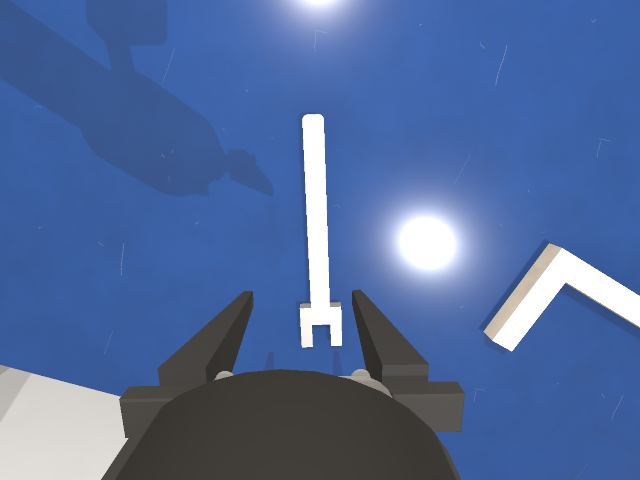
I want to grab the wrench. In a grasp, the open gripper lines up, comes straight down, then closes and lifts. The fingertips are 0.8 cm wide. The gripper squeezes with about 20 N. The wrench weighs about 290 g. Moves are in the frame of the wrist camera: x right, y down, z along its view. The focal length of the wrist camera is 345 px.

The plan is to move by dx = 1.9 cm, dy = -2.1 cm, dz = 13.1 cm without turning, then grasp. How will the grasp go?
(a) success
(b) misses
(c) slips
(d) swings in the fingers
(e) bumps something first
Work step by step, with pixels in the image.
Open fingertips: (305, 247) and (360, 247)
Their height above the table: 0.6 cm
Way in: clear.
The fingers overlap it by 0.4 cm from their tips.
Width at the pads: 1.6 cm
Once gripped, the pads press on it head-on.
Weight: about 290 g
Center of mass: (318, 248), 0.2 cm horizontally from the middle of where it's gripped
The pads can hold that.
Answer: a
